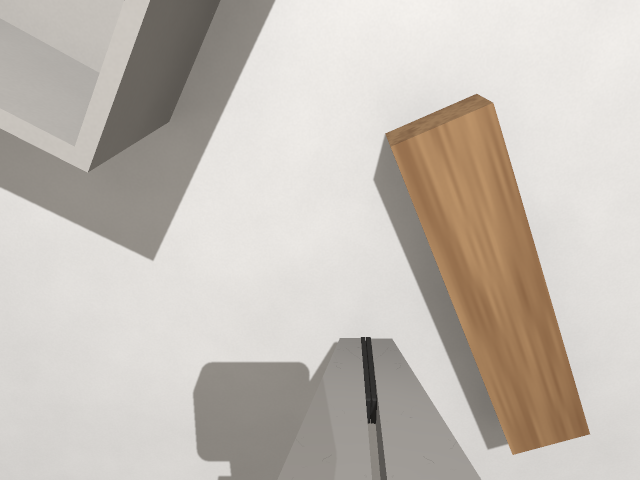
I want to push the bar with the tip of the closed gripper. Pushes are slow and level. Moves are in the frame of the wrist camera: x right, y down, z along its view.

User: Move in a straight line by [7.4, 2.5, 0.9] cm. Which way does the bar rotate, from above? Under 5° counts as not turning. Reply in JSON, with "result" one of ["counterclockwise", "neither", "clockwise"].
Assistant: {"result": "counterclockwise"}

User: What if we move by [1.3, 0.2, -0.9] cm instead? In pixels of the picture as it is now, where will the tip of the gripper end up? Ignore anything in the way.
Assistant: [405, 361]

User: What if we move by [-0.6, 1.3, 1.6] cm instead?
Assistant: [345, 372]

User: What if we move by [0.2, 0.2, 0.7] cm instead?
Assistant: [369, 348]
